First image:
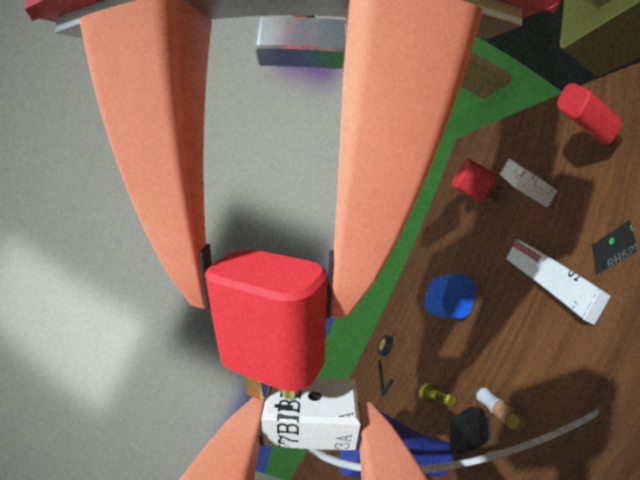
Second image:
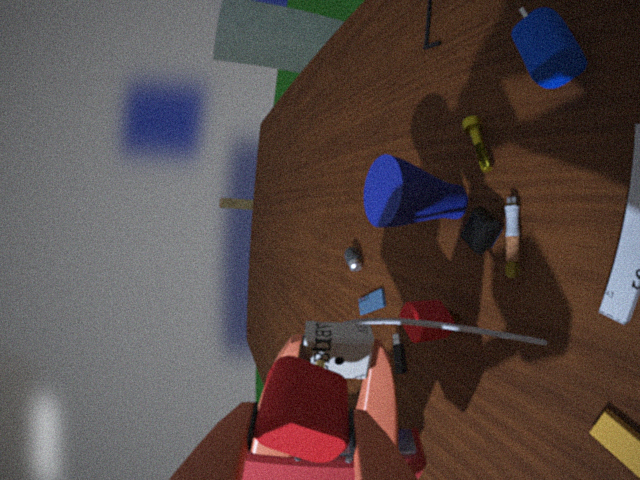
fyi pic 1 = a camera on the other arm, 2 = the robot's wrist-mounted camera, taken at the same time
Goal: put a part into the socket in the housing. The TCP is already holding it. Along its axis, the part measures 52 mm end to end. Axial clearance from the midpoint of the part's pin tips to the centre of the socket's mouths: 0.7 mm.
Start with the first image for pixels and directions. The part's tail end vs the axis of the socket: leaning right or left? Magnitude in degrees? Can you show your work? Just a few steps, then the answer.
Tip at (275, 390)
50 mm back along its center line: (264, 274)
If it were straight, that would be at (272, 269)
The difference has a component of 6.5 px left
At about 3.32 px/mm, that's 6.5 / 3.32 = 2.0 mm
Its tail end leans asin(2.0 / 50) = 2° that way, so its tip points right
So: Left, 2°

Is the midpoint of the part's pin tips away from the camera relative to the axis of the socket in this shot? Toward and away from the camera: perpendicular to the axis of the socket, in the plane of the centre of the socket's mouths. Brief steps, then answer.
The first image: tip at (275, 390), socket at (299, 395)
The second image: tip at (309, 358), socket at (327, 360)
Let g be the gap along the axis, d the offset away from the first image's camera, and s the offset to the right in the first image
s ≈ -9.0 mm
In the first image it looks 1.6 mm out along the axis: 0.71 g + 0.7 d + 0.03 s = 1.6
In the second image it looks -1.2 mm out along the axis: 0.59 g - 0.81 d = -1.2
Solving: g = 0.7 mm, d = 2.0 mm
So: Yes

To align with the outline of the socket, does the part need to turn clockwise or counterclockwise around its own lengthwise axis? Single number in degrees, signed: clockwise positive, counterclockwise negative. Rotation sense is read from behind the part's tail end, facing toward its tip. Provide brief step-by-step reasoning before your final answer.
Across its tip, its midline runs from (256, 383) to (294, 397)
Matched to the socket, that would run from (253, 389) to (296, 391)
So it's rolled about 22° clockwise
So: -22

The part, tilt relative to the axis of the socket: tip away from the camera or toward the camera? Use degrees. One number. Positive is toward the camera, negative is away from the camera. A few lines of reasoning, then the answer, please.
Tip at (275, 390)
50 mm back along its center line: (264, 274)
If it were straight, that would be at (272, 269)
The difference has a component of 4.7 px toward the camera
At about 1.32 px/mm, that's 4.7 / 1.32 = 3.6 mm
Its tail end leans asin(3.6 / 50) = 4° that way, so its tip points away from the camera
So: -4

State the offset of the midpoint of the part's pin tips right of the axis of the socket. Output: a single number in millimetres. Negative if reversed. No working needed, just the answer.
-9.0

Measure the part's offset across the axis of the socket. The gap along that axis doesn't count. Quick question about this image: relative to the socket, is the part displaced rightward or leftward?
It's displaced leftward.
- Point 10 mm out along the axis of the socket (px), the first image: (299, 376)
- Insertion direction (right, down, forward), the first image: [-0.04, 0.95, 0.29]
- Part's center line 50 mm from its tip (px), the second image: (301, 438)
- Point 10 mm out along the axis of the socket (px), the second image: (328, 372)
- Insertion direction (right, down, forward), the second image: [0.01, -0.26, 0.97]
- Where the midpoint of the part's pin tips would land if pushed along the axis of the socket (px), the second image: (309, 357)
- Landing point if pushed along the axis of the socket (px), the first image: (275, 391)
